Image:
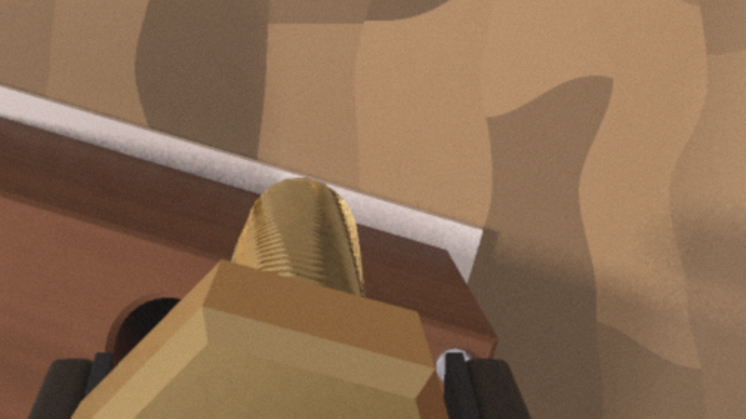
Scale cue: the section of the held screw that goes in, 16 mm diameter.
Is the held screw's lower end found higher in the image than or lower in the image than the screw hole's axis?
higher

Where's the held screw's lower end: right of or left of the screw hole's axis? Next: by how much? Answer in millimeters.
right, 20 mm

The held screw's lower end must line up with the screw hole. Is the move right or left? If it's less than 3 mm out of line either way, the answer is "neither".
left

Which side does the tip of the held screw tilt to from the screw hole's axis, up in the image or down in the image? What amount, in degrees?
down, 0.8°

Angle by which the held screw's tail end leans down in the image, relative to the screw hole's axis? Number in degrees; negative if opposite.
-0.8

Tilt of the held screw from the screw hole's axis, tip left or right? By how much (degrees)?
right, 1.2°
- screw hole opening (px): (167, 353)
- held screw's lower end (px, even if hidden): (300, 231)
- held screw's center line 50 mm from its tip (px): (291, 318)
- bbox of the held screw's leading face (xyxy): [251, 182, 350, 281]
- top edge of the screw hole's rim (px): (167, 299)
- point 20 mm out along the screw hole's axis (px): (151, 396)
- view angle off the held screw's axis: 10.1°
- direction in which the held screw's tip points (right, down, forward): [0.04, 0.02, 1.00]
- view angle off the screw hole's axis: 17.1°
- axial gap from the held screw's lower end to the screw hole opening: 10 mm
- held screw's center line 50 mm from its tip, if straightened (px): (301, 324)
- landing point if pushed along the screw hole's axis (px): (300, 219)
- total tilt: 1.5°
